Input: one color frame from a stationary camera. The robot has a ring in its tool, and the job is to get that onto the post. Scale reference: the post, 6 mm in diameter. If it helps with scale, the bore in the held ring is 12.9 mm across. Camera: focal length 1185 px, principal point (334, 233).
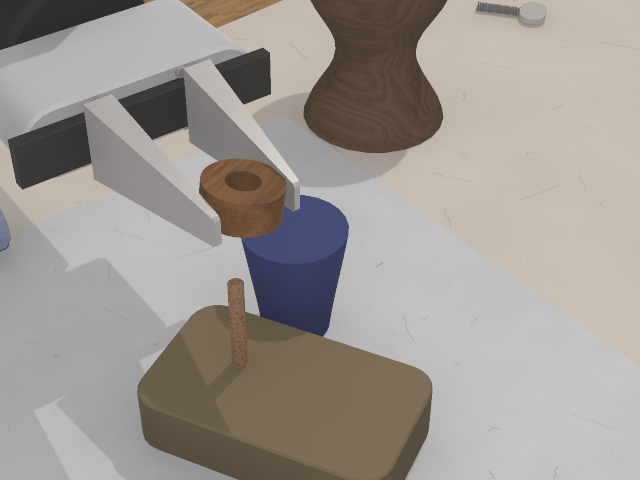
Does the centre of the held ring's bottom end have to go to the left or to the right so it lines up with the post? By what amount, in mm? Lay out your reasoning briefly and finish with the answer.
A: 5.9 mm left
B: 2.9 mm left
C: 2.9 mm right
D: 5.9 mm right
Bottom at (240, 214), post at (235, 281)
Gap along the axis ≈ 27.2 mm
Pushed straight on, it lands at (243, 272)
Its miss has a component of 8.2 px to the right
Scale that way ≈ 2.79 px/mm
Offset = 8.2 / 2.79 = 2.9 mm
So: B
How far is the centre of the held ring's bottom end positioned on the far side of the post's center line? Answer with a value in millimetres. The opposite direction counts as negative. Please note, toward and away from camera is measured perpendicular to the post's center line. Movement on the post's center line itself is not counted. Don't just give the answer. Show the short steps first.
Bottom at (240, 214), post at (235, 281)
Gap along the axis ≈ 27.2 mm
Pushed straight on, it lands at (243, 272)
Its miss has a component of 8.3 px further from the camera
Scale that way ≈ 1.84 px/mm
Offset = 8.3 / 1.84 = 4.5 mm
So: 4.5
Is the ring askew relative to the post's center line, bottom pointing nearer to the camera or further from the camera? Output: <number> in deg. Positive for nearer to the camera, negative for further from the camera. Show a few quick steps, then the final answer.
If it were straight, the ring would be seen about 52° from end-on
It's seen about 57° from end-on
Its tail end leans 57 - 52 = 5° further from the camera, so its bottom points nearer to the camera
So: 5
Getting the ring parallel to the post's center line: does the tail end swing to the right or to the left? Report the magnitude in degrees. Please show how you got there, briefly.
Bottom at (240, 214)
10 mm back along its center line: (242, 189)
If it were straight, that would be at (238, 191)
The difference has a component of 3.8 px to the right
At about 2.94 px/mm, that's 3.8 / 2.94 = 1.3 mm
Its tail end leans asin(1.3 / 10) = 7° that way, so its bottom points to the left
So: left, 7°
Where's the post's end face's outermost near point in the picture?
(235, 285)
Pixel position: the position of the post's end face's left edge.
(229, 282)
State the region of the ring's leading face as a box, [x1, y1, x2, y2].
[197, 190, 282, 238]
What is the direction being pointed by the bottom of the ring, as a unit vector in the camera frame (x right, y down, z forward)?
[-0.13, 0.82, 0.56]
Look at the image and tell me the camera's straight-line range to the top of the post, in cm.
42.6 cm
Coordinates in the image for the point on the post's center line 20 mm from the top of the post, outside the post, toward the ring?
(232, 238)
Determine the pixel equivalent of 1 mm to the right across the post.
2.8
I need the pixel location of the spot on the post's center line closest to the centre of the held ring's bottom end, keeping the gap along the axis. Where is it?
(232, 222)
